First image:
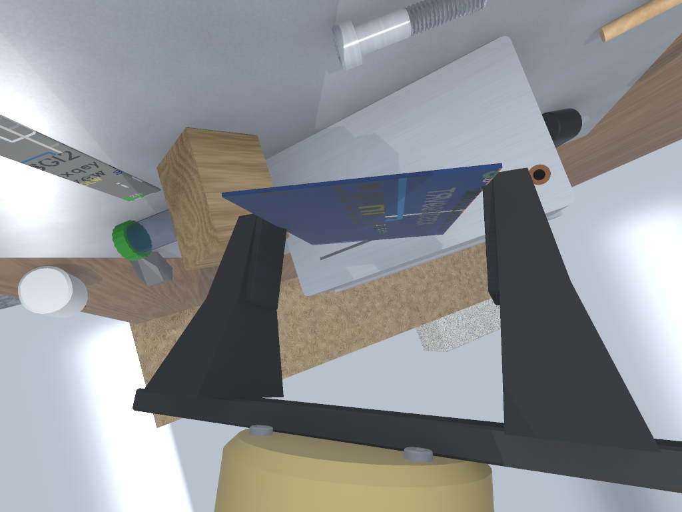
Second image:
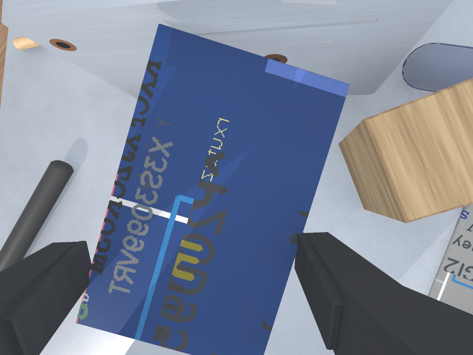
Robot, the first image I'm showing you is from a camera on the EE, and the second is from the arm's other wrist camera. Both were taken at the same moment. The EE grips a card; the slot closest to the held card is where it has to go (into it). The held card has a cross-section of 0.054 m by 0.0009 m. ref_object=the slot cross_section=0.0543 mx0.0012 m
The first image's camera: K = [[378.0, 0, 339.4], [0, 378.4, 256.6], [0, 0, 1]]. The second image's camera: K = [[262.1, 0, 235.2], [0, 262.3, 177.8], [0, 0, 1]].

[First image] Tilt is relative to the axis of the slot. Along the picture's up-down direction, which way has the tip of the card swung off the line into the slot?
Downward

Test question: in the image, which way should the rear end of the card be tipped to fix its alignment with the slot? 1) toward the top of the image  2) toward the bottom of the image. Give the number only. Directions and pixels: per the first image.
2

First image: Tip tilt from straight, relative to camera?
12° away from the camera.

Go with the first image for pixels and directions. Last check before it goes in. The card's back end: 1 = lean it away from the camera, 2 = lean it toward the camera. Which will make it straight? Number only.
1

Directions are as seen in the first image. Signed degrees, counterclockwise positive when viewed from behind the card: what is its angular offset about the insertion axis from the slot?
-15

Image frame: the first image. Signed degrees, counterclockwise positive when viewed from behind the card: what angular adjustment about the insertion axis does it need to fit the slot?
+15

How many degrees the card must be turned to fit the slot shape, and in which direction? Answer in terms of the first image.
15° counterclockwise

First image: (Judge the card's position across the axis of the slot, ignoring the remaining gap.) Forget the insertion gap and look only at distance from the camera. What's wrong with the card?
Too close to the camera.

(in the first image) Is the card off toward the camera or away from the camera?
toward the camera
